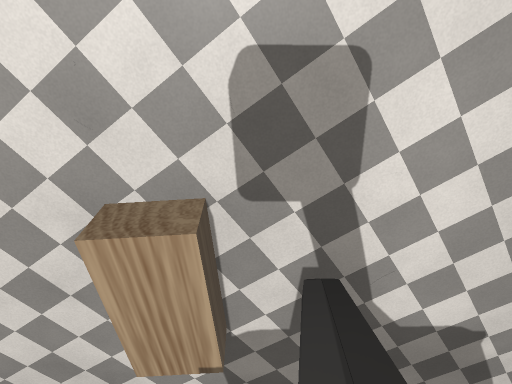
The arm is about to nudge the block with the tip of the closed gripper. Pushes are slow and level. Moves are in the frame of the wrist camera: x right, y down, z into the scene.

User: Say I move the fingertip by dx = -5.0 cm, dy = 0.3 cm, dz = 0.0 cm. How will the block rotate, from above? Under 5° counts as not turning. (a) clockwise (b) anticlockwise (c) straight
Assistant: c

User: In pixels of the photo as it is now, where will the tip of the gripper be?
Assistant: (183, 293)

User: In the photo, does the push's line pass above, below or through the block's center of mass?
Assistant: Through it

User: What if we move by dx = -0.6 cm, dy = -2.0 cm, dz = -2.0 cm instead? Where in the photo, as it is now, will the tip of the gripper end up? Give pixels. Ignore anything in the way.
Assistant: (314, 242)
